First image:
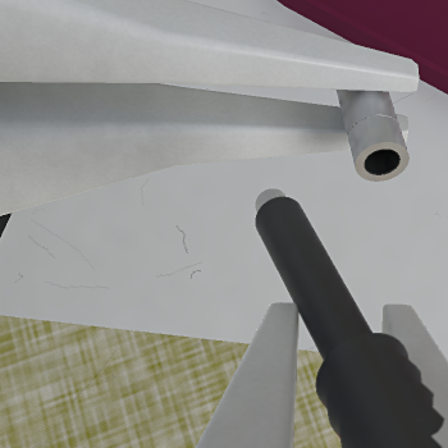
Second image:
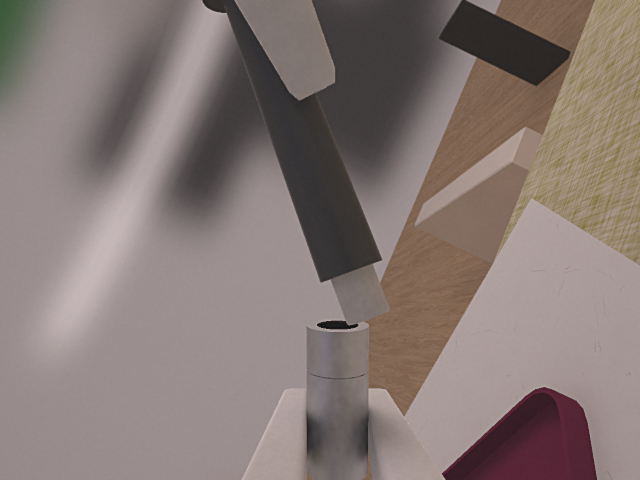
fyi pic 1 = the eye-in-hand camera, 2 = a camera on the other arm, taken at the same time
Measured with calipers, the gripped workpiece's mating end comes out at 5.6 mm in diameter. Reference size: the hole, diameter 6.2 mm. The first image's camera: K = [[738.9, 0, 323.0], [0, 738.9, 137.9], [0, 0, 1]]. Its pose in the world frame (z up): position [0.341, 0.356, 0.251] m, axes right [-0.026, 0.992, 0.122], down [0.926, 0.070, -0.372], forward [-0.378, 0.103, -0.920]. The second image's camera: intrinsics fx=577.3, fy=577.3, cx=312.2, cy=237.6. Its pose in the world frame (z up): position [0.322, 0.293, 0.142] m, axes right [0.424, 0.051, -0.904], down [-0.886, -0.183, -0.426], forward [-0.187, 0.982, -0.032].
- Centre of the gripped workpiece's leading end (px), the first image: (270, 202)
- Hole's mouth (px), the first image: (382, 162)
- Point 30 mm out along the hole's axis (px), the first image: (421, 302)
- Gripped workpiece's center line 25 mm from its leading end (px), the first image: (312, 280)
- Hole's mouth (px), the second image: (337, 324)
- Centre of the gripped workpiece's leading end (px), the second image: (368, 317)
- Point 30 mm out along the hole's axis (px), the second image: (338, 134)
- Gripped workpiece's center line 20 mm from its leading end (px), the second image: (312, 167)
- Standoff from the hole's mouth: 5.5 mm
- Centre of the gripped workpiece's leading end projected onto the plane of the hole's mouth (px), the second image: (368, 361)
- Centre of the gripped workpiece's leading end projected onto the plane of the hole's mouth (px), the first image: (267, 179)

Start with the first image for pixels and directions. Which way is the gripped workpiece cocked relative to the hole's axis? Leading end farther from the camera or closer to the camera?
Farther

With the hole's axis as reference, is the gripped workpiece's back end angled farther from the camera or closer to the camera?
Closer

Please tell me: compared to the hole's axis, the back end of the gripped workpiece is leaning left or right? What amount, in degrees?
13° right

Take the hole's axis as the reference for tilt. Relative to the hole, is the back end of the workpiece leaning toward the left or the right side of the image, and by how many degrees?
Toward the right side, 13 degrees

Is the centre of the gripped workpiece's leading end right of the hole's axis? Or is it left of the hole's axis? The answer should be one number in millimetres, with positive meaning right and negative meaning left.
-20.6

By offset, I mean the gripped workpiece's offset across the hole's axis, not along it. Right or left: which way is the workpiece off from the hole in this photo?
It's off to the left.
